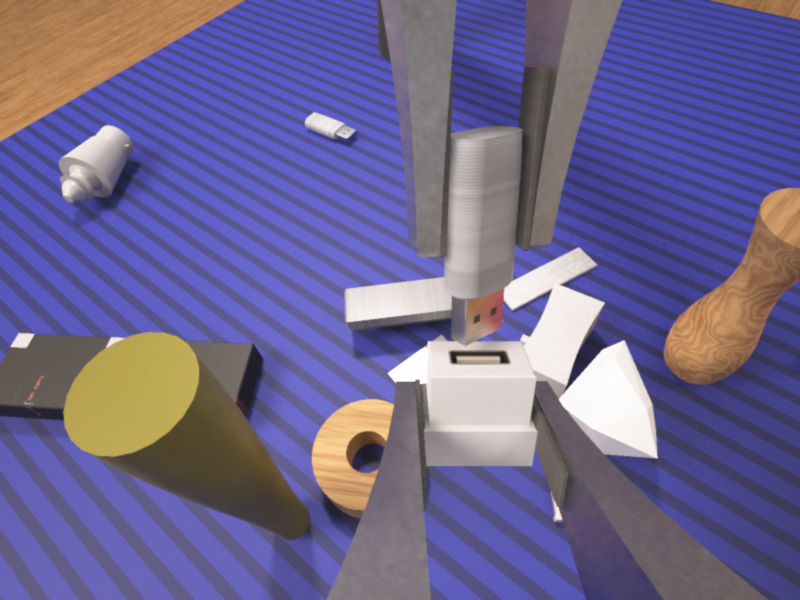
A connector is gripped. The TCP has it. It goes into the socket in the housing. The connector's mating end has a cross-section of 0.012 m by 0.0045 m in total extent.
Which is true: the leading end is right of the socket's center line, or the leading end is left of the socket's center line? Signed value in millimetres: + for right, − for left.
-0.9
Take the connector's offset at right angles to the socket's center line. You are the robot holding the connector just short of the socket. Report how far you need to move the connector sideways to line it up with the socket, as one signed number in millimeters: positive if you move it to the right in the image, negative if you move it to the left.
+0.9 mm
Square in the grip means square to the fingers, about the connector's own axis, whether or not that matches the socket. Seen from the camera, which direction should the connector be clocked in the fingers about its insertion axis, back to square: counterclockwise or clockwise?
clockwise
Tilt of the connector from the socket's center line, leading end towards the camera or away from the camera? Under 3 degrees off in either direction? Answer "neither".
neither
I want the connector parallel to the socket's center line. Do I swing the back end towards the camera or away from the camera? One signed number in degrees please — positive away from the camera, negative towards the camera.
1
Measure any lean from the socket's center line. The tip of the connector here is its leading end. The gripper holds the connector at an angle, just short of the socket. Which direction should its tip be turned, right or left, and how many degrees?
Left, 2 degrees
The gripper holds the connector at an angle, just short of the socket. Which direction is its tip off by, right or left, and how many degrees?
Right, 2 degrees
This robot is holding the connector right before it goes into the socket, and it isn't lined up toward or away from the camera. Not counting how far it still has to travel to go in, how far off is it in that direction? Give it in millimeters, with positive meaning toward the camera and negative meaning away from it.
-4.0 mm
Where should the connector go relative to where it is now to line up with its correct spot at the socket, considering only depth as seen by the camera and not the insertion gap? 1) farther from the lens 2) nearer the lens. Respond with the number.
2
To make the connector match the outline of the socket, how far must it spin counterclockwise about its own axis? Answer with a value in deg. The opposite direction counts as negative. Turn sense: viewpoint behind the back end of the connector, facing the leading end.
-39
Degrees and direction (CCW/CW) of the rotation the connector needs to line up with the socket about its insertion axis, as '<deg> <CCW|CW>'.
39 CW
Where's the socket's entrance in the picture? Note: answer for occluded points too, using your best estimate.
[479, 357]
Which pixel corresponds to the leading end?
[476, 333]
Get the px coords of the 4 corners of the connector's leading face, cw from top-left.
[450, 339], [487, 320], [502, 328], [465, 347]
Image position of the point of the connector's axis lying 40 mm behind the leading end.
[484, 151]
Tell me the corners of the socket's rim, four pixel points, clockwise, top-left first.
[449, 351], [505, 351], [509, 363], [451, 363]
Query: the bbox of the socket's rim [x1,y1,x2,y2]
[449, 351, 509, 363]
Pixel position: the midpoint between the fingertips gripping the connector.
[478, 247]
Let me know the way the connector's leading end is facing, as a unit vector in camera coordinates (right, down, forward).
[0.04, 0.88, 0.47]
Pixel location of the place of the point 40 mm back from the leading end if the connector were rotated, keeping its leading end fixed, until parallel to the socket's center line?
[491, 150]
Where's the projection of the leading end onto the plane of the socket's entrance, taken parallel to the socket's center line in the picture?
[475, 347]
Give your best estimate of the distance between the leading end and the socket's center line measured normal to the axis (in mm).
4.1 mm
